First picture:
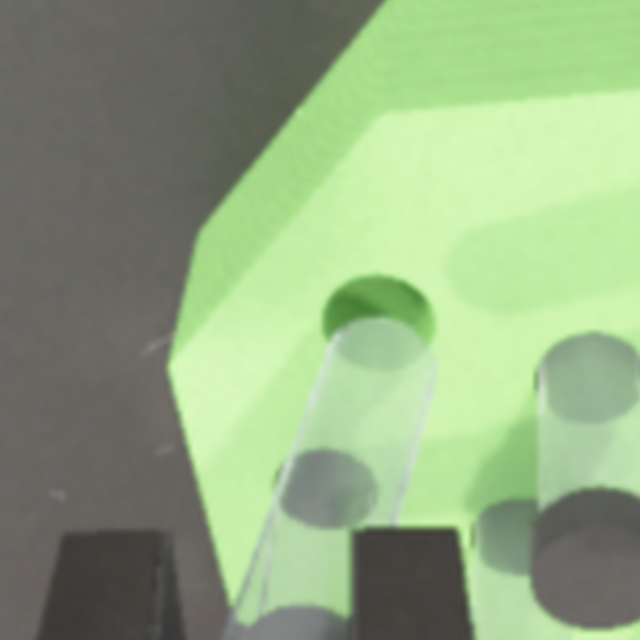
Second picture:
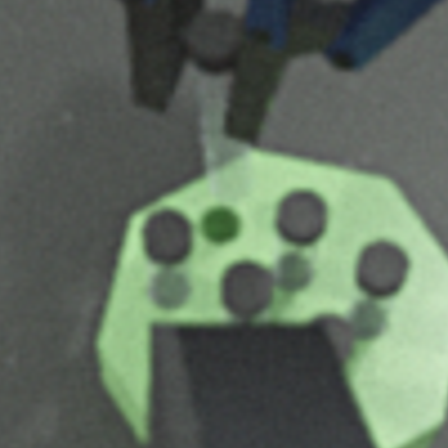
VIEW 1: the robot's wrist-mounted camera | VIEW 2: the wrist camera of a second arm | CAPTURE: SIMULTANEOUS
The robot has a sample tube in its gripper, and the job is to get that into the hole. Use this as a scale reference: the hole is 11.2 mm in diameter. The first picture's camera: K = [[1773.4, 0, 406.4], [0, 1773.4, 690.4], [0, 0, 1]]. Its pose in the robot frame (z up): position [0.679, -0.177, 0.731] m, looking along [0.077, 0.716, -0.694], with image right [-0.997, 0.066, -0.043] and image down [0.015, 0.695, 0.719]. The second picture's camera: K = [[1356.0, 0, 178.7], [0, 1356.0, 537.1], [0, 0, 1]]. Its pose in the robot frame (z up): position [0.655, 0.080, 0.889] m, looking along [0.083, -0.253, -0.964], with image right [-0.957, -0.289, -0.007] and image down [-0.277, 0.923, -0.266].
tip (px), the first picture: (382, 362)
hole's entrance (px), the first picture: (378, 324)
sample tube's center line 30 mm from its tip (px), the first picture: (316, 569)
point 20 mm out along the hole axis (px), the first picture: (366, 453)
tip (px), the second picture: (232, 187)
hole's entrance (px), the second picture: (220, 224)
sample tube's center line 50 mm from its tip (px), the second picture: (216, 42)
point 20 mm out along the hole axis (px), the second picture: (222, 182)
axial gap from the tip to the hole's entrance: 12.0 mm
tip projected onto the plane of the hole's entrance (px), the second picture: (230, 212)
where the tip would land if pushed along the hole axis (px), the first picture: (389, 288)

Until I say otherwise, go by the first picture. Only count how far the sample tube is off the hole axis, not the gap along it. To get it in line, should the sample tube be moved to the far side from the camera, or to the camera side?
To the far side from the camera, 4.2 mm.

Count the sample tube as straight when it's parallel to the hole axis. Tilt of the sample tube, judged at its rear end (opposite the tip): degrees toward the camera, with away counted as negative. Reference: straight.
3°

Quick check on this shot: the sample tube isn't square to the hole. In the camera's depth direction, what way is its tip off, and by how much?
Away from the camera, 3°

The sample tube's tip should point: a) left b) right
a
